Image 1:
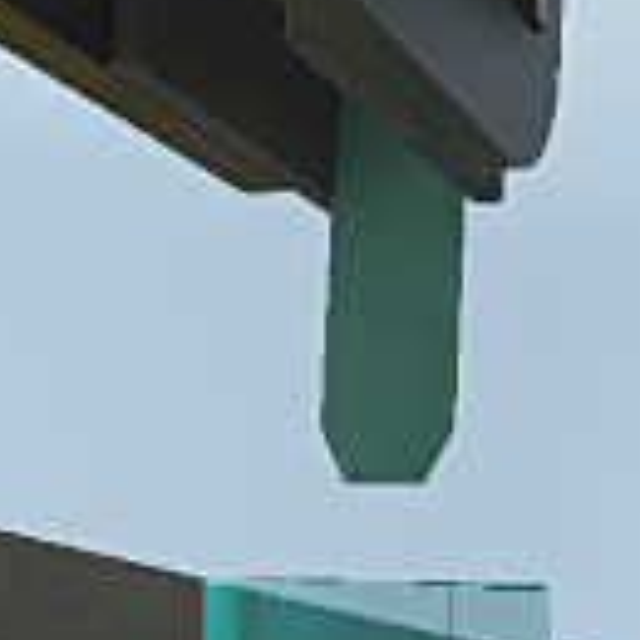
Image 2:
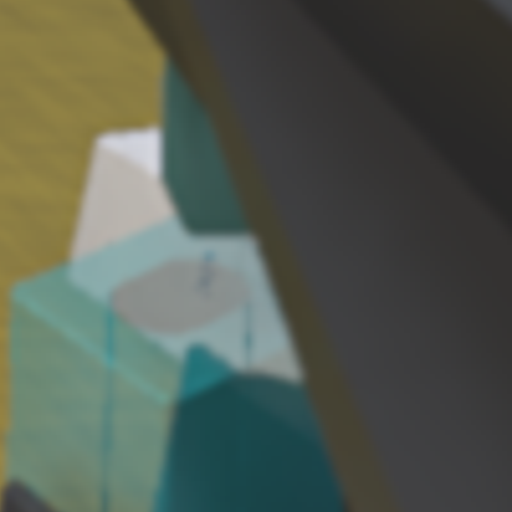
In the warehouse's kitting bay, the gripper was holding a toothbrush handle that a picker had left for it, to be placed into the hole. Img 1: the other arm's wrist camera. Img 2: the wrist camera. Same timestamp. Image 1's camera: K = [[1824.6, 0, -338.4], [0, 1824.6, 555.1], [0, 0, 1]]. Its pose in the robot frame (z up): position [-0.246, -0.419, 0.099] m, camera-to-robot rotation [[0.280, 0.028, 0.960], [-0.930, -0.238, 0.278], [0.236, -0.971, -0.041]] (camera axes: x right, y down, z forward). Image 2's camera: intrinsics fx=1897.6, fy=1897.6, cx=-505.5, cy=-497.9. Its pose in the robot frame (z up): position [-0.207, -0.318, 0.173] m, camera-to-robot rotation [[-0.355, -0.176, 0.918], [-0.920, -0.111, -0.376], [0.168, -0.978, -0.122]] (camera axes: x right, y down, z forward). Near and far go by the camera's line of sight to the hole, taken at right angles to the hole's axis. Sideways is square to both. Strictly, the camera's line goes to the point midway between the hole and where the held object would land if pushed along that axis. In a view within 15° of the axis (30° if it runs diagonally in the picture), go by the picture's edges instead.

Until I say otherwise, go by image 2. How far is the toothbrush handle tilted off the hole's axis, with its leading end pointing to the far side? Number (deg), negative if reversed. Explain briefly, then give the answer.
If it were straight, the toothbrush handle would be seen about 59° from end-on
It's seen about 61° from end-on
Its rear end leans 61 - 59 = 2° to the far side, so its leading end points to the near side
Final answer: -2
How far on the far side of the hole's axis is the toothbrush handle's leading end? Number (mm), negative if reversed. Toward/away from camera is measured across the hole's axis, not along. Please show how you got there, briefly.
Image 2: leading end at [219, 229], hole at [180, 295]
Image 1: leading end at [383, 483], hole at [365, 581]
Let g be the gap along the axis, d the offset away from image 2's camera, and s the offset to the right in image 2
s ≈ 2.6 mm
In image 2 it looks 5.1 mm out along the axis: 0.84 g + 0.55 d - 0.01 s = 5.1
In image 1 it looks 7.2 mm out along the axis: 1.0 g - 0.01 d + 0.01 s = 7.2
Solving: g = 7.2 mm, d = -1.6 mm
Final answer: -1.6
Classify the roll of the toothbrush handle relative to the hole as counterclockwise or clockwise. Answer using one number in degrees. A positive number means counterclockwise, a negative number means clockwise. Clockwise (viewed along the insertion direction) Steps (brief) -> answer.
Across its leading end, its midline runs from [182, 229] to [256, 229]
Matched to the hole, that would run from [193, 239] to [244, 219]
So it's rolled about 30° clockwise
Final answer: -30
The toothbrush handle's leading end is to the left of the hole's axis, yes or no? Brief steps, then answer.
Leading end at [219, 229], hole at [180, 295]
Gap along the axis ≈ 7.2 mm
Pushed straight in, it lands at [215, 313]
Its miss has a component of 36.5 px right
Scale that way ≈ 13.94 px/mm
Offset = 36.5 / 13.94 = 2.6 mm
Final answer: No
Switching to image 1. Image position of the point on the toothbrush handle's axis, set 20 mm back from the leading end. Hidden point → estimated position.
[397, 211]
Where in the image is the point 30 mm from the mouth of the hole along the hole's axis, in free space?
[371, 181]
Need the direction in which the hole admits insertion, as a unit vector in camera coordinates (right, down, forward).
[-0.02, 1.00, -0.02]
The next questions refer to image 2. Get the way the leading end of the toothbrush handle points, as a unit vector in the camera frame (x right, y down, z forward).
[0.02, 0.99, 0.17]
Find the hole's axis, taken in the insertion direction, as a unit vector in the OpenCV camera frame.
[0.04, 0.98, 0.20]
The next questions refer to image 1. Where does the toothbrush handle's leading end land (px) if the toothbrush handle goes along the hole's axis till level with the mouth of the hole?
[382, 581]
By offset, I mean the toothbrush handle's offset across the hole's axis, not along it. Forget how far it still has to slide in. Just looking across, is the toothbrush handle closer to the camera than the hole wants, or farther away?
closer
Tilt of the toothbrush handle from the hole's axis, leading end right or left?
Left
